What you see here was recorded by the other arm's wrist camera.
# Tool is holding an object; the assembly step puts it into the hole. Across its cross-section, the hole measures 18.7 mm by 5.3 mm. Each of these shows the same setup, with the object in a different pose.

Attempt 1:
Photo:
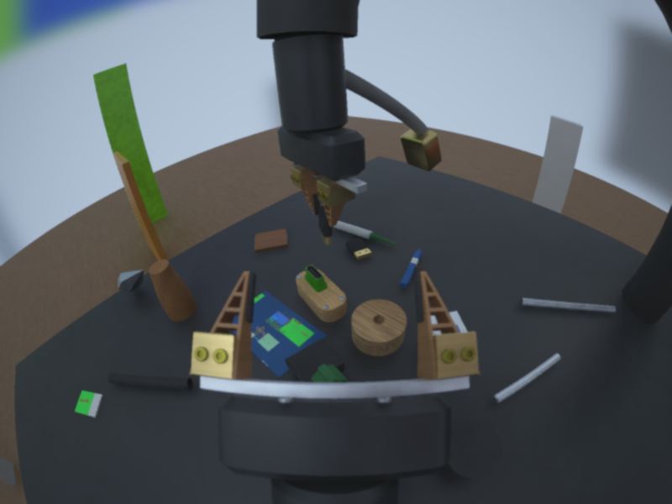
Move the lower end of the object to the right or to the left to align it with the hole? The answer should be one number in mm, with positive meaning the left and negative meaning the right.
14.0

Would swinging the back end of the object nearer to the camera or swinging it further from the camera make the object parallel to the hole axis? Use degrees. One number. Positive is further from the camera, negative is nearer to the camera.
5

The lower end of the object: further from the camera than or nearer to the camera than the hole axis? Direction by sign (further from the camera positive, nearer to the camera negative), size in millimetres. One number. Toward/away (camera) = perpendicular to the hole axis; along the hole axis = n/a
24.2

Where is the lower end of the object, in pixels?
(325, 238)

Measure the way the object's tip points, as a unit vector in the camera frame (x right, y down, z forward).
[0.00, 0.74, 0.67]

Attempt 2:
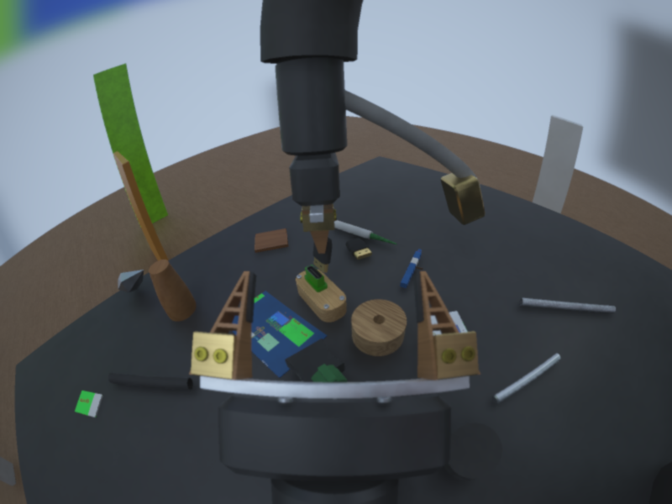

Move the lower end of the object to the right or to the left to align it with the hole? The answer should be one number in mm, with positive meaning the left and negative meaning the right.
6.1

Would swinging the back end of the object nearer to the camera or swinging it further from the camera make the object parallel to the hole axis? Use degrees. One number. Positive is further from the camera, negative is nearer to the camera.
-9

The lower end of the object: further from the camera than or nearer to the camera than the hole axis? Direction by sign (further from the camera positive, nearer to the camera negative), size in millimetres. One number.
2.7

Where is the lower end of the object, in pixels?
(320, 267)

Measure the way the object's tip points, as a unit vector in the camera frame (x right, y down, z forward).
[-0.11, 0.89, 0.45]

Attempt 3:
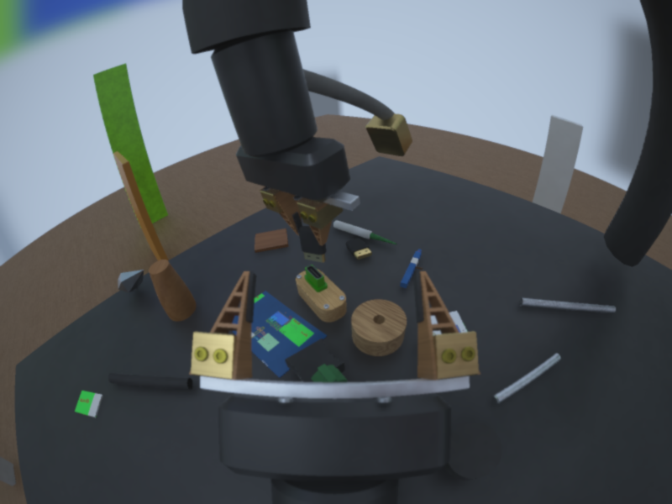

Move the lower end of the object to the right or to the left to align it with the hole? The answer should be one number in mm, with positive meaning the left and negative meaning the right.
2.3

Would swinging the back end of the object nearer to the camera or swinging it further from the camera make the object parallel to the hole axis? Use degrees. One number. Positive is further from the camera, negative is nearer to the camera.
0

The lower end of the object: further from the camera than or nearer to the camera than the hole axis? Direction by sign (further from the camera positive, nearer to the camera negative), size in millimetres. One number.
-5.0

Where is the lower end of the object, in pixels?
(315, 259)

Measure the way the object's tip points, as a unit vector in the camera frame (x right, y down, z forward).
[0.07, 0.79, 0.61]
